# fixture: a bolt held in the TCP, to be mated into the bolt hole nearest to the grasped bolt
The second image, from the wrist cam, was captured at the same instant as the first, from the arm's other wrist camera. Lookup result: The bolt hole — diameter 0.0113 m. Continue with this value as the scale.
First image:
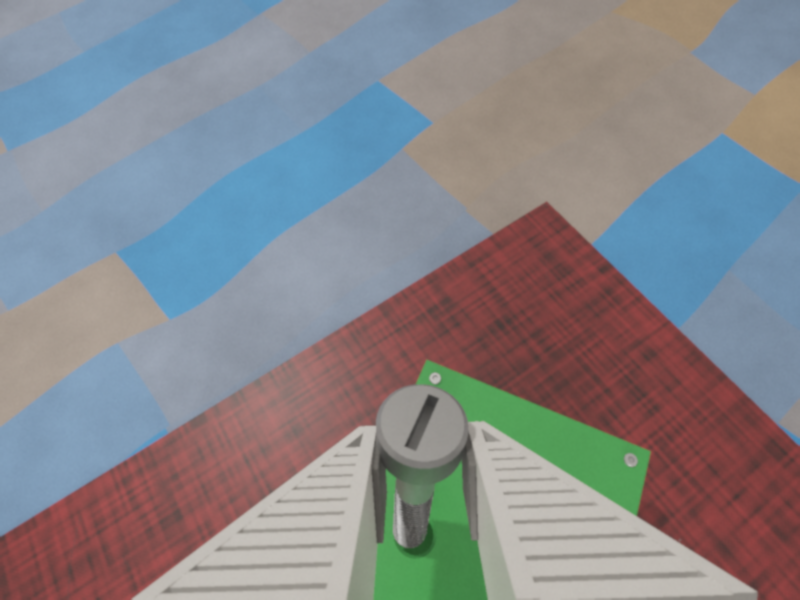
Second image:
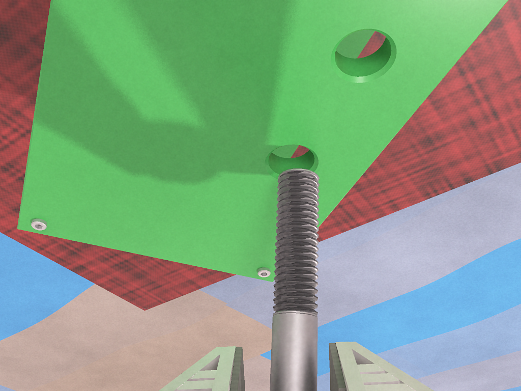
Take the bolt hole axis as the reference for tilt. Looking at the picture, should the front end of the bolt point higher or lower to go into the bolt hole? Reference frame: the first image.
higher

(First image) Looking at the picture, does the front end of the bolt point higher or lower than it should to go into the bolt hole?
lower

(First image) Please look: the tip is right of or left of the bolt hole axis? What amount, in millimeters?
left, 1.5 mm

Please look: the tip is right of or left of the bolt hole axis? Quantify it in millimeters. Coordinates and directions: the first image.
left, 1.5 mm

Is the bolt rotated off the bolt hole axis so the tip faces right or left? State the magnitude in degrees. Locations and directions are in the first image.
left, 4°

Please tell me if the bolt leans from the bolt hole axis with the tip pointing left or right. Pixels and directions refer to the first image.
left

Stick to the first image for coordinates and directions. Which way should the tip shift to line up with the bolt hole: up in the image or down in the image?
down

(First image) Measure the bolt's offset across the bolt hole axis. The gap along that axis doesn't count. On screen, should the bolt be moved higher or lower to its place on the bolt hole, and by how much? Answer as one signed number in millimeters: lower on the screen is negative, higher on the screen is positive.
-0.8 mm
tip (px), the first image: (409, 530)
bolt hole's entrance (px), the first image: (414, 534)
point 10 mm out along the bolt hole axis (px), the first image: (414, 533)
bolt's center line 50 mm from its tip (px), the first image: (418, 454)
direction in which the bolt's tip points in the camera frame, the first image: [-0.02, 0.69, 0.72]
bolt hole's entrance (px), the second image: (291, 163)
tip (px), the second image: (298, 176)
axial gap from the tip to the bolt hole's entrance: 3.6 mm
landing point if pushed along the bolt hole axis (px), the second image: (297, 165)
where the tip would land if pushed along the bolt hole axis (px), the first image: (409, 531)
